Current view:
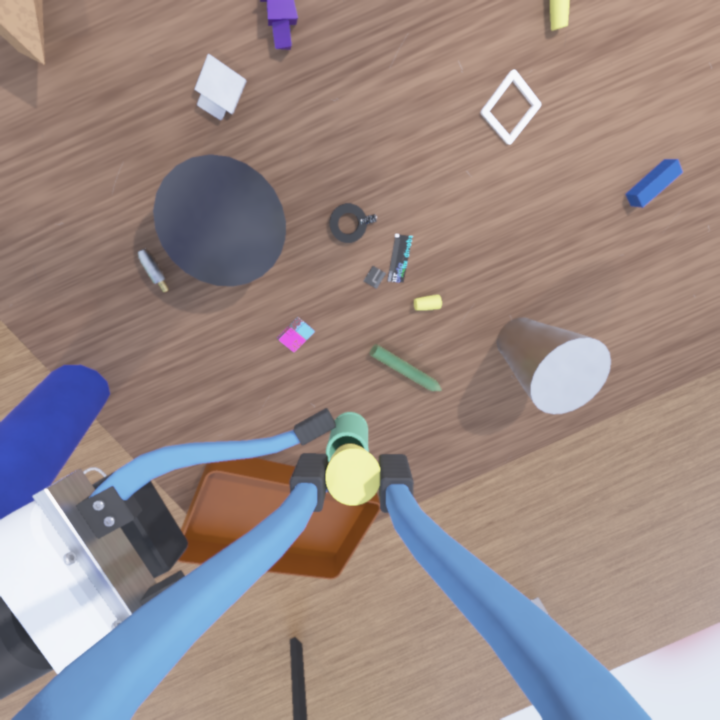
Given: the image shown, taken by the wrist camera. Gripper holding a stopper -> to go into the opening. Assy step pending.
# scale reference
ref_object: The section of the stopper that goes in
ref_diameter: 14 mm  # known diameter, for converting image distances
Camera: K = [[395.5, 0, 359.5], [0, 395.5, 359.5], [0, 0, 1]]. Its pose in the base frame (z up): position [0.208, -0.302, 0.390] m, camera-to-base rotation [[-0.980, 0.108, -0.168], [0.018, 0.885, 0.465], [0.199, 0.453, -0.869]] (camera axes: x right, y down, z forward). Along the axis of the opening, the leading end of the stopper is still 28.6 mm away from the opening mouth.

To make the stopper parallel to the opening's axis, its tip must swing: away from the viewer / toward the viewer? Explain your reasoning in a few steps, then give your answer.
Tip at (349, 462)
20 mm back along its center line: (352, 472)
If it were straight, that would be at (347, 490)
The difference has a component of 16.9 px toward the viewer
At about 3.32 px/mm, that's 16.9 / 3.32 = 5.1 mm
Its rear end leans asin(5.1 / 20) = 15° that way, so its tip points away from the viewer
So: Toward
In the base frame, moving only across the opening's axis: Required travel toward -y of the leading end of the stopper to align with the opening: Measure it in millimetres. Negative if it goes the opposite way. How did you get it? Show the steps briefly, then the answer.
Move to the right ≈ -1.4 mm, along [-0.96, 0.11, 0.24]
Move away from the viewer ≈ 8.1 mm, along [0.19, 0.94, 0.30]
y: -1.4 × 0.11 + 8.1 × 0.94 = 7.5 mm
So: -7.5
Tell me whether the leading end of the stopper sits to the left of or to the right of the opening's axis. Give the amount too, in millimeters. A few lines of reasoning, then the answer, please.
Tip at (349, 462), opening at (347, 452)
Gap along the axis ≈ 28.6 mm
Pushed straight in, it lands at (352, 434)
Its miss has a component of 3.3 px to the right
Scale that way ≈ 2.45 px/mm
Offset = 3.3 / 2.45 = 1.3 mm
So: Right, 1.3 mm
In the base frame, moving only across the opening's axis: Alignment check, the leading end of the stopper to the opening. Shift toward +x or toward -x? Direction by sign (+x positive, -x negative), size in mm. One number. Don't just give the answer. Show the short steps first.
Move to the right ≈ -1.4 mm, along [-0.96, 0.11, 0.24]
Move away from the viewer ≈ 8.1 mm, along [0.19, 0.94, 0.30]
x: -1.4 × -0.96 + 8.1 × 0.19 = 2.9 mm
So: 2.9
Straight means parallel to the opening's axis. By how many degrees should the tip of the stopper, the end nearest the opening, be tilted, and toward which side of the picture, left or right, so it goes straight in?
3° to the right
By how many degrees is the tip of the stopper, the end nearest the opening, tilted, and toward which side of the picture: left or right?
3° to the left
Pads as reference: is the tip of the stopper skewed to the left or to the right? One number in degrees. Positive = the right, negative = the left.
-4
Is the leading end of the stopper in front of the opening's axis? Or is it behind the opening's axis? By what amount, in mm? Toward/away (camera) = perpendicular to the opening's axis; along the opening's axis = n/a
In front, 8.1 mm
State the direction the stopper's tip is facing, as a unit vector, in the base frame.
[-0.09, 0.56, -0.83]
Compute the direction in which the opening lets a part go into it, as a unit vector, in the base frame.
[-0.19, 0.34, -0.92]
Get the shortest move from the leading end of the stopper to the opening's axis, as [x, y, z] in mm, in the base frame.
[2.8, 7.4, 2.1]
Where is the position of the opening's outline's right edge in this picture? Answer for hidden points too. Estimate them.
(365, 454)
